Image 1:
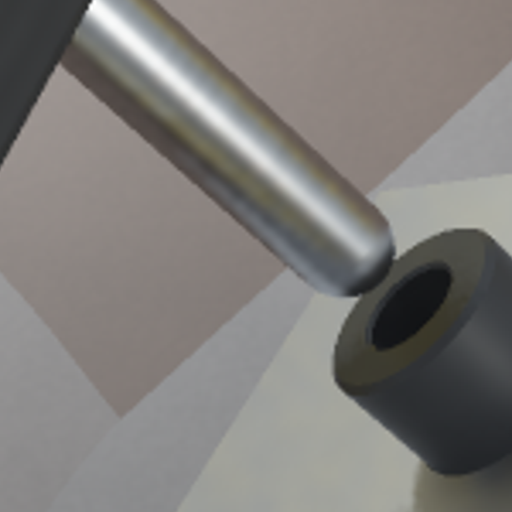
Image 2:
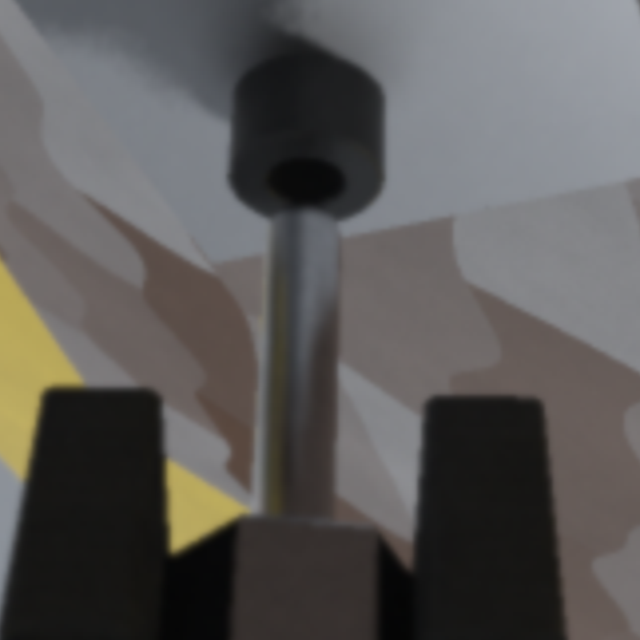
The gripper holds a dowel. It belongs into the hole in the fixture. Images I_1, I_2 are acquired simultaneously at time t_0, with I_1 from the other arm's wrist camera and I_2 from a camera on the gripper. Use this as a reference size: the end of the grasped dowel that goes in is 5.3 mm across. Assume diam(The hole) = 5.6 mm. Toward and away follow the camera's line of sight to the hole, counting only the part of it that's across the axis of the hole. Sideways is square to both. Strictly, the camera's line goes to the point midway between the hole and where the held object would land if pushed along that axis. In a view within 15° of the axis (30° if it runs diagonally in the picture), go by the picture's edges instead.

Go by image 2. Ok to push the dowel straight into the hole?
Yes. It's lined up and straight, so slide it straight in.
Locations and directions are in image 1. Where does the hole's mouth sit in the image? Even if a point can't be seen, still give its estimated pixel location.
[408, 305]
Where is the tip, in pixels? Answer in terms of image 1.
[377, 278]
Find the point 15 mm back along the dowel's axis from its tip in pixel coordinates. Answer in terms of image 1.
[162, 81]
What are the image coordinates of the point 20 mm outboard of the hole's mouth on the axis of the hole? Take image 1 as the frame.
[120, 42]
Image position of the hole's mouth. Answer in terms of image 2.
[306, 183]
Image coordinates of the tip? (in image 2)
[304, 208]
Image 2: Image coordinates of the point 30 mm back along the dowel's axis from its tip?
[289, 598]
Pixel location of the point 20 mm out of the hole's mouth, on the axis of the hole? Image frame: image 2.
[297, 424]
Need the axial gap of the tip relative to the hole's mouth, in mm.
2.3 mm
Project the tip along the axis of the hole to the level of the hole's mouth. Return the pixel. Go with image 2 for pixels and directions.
[305, 183]
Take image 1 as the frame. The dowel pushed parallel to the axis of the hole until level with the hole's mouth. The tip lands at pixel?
[408, 306]
